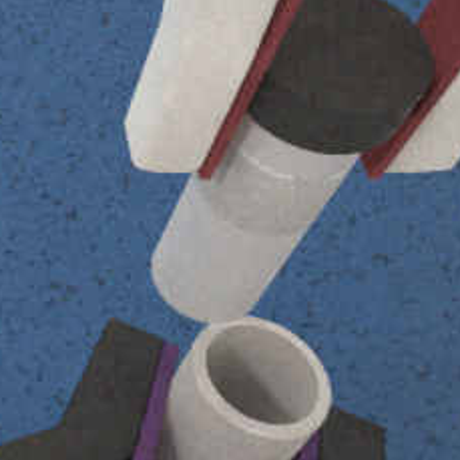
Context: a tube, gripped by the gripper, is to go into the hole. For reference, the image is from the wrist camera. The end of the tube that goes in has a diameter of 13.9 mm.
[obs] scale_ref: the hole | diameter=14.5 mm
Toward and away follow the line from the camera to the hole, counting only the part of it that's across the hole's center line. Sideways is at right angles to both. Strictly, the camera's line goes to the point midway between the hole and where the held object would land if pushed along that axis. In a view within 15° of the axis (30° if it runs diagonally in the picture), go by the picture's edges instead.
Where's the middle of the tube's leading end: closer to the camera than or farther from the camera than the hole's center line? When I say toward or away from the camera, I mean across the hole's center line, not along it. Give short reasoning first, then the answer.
Tip at (202, 278), hole at (261, 373)
Gap along the axis ≈ 7.0 mm
Pushed straight in, it lands at (186, 307)
Its miss has a component of 16.0 px farther from the camera
Scale that way ≈ 5.86 px/mm
Offset = 16.0 / 5.86 = 2.7 mm
=> farther
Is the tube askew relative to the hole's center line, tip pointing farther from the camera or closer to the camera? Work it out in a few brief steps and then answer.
If it were straight, the tube would be seen about 41° from end-on
It's seen about 34° from end-on
Its rear end leans 41 - 34 = 7° closer to the camera, so its tip points farther from the camera
=> farther
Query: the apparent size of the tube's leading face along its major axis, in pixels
101 px
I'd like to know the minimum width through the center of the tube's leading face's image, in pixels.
78 px
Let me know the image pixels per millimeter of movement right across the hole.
8.5
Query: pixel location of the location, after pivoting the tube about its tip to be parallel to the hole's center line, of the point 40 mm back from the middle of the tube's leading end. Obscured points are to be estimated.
(325, 55)
